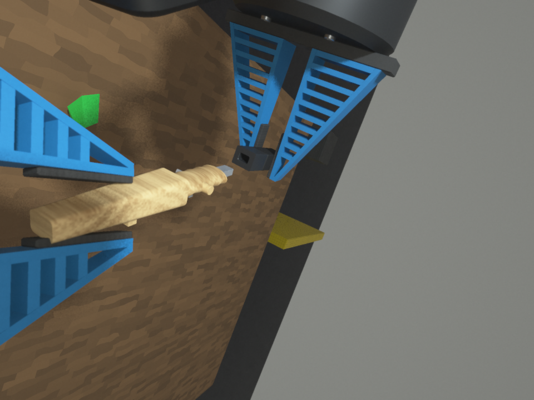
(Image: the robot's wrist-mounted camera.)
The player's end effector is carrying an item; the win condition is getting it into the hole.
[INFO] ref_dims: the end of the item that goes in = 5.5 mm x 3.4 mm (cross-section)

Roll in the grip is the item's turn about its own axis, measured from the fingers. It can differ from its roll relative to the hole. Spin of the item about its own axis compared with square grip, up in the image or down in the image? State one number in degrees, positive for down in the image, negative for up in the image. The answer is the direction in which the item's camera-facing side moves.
25
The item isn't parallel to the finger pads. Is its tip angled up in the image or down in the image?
up
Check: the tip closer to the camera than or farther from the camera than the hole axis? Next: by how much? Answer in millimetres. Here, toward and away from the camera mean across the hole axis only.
0.2 mm farther
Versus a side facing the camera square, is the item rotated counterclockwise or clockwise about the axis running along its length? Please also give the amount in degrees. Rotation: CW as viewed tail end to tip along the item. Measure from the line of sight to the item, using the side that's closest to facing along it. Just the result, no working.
36° clockwise
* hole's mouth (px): (243, 158)
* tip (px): (228, 169)
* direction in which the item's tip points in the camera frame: [0.45, -0.25, 0.86]
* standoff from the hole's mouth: 13.4 mm
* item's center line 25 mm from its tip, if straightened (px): (193, 171)
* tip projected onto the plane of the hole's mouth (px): (243, 169)
